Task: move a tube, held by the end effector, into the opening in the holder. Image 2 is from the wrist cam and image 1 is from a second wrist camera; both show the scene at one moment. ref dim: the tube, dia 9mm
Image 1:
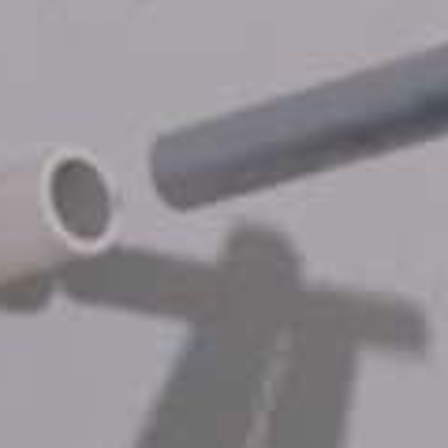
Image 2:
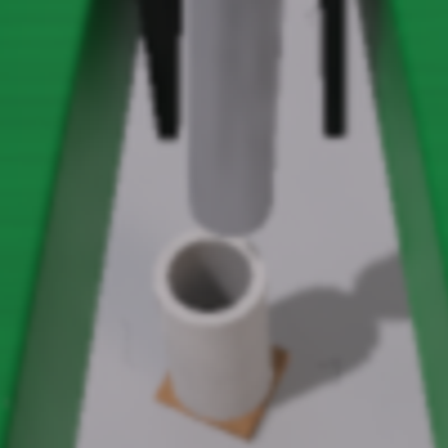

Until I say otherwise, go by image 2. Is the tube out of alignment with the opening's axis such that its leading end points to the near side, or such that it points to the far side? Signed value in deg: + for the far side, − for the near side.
-1

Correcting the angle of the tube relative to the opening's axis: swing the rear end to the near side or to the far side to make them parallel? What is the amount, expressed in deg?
Near side, 1°

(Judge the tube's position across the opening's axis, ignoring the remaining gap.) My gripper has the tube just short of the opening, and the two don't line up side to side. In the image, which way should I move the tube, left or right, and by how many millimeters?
Left, 3.2 mm

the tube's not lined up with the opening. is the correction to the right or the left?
to the left

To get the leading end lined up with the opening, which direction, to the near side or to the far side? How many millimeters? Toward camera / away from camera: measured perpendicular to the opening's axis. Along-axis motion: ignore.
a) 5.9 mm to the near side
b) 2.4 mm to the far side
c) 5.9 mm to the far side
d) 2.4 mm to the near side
d

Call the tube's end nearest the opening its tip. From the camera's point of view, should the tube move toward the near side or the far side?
Toward the near side.
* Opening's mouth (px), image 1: [81, 199]
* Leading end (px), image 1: [175, 172]
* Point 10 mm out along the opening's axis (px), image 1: [139, 178]
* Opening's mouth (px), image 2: [209, 275]
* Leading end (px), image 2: [230, 202]
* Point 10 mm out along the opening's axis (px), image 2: [204, 233]
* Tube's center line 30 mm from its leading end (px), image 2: [235, 38]
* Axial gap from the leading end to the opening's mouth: 12.0 mm
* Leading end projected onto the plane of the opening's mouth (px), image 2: [235, 254]
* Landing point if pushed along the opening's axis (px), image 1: [105, 196]

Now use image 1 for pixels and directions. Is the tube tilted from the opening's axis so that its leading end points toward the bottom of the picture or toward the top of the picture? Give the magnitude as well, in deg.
Up, 2°

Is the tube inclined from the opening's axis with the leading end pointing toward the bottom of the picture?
No

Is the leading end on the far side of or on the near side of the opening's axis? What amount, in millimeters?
Far side, 3.9 mm

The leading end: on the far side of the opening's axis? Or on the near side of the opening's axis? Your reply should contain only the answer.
Far side
